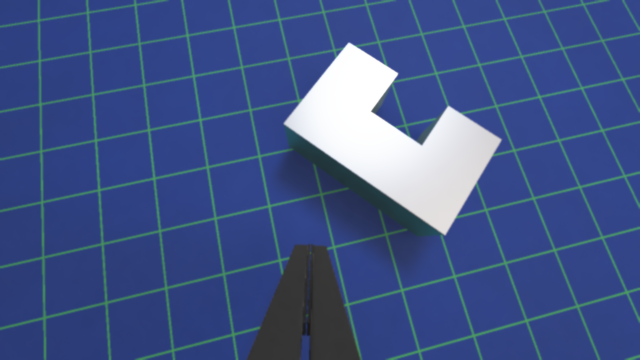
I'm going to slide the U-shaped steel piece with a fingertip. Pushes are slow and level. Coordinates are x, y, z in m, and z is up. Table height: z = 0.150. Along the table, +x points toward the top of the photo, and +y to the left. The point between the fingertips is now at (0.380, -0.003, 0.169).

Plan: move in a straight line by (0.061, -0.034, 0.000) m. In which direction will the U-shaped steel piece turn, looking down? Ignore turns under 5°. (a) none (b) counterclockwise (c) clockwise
c

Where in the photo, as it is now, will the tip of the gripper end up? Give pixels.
(388, 106)

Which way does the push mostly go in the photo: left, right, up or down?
up

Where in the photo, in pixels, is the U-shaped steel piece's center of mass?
(381, 147)
